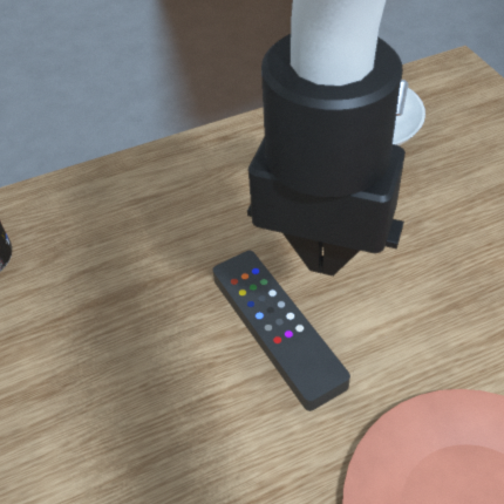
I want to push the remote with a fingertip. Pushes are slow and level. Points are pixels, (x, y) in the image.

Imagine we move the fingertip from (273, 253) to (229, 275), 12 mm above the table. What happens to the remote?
It slides, and turns counterclockwise by about 20° (seen from above).

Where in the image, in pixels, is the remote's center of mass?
(277, 324)

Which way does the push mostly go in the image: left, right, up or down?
left
